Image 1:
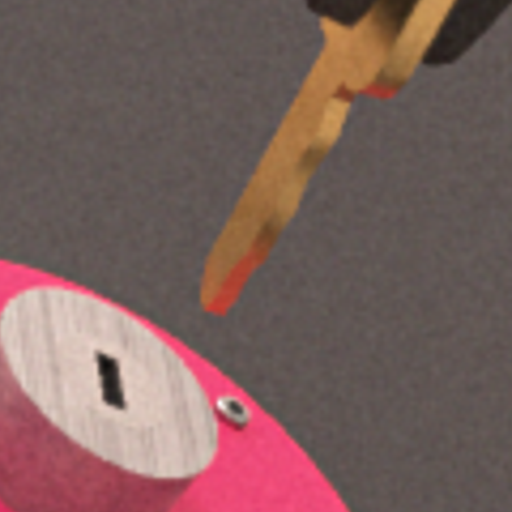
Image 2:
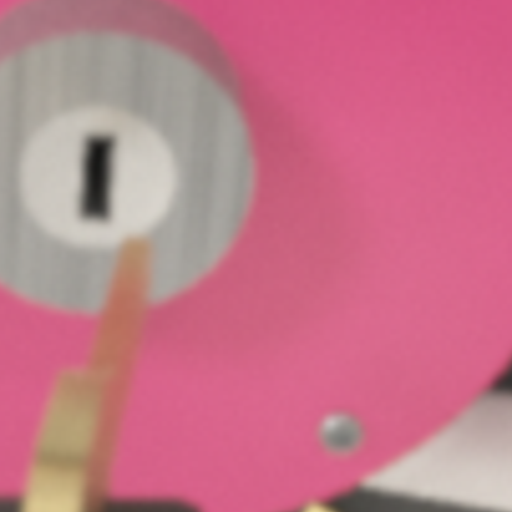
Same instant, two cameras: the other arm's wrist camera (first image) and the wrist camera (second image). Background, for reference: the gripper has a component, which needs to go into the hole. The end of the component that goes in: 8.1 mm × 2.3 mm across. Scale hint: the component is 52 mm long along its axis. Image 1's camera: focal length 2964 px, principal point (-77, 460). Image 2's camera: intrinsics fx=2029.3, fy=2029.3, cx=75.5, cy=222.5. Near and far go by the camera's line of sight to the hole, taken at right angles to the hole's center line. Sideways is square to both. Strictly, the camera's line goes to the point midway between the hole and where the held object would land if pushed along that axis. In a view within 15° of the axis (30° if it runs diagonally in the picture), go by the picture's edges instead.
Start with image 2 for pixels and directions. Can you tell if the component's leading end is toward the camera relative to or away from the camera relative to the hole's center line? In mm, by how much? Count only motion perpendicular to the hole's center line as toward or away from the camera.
1.1 mm away
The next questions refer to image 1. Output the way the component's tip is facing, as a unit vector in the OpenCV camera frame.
[-0.37, 0.73, 0.58]
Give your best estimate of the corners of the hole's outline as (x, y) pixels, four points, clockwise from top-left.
(94, 350), (116, 359), (126, 412), (103, 403)
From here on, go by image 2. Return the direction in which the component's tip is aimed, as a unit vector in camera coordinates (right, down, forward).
[0.14, -0.41, 0.90]
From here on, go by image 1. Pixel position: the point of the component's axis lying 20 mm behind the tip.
(293, 159)
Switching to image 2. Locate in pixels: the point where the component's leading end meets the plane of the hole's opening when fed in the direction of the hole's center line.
(135, 187)
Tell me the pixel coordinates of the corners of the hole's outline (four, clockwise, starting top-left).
(83, 133), (116, 135), (110, 221), (78, 220)
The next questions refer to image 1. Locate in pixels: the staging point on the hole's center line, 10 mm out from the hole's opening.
(159, 319)
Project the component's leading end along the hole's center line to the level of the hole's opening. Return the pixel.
(138, 396)
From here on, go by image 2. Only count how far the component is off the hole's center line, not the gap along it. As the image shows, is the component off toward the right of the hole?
Yes
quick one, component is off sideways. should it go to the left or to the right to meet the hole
to the left
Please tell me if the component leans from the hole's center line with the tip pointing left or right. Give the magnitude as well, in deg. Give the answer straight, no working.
8° right
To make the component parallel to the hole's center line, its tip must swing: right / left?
Left
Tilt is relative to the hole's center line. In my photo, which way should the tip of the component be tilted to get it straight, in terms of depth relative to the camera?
Toward the camera
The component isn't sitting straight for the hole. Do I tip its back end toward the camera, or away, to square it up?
Away
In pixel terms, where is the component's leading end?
(139, 265)
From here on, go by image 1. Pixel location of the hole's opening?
(110, 381)
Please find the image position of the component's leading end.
(211, 305)
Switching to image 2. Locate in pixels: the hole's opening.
(97, 178)
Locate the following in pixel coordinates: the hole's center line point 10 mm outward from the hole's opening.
(97, 229)
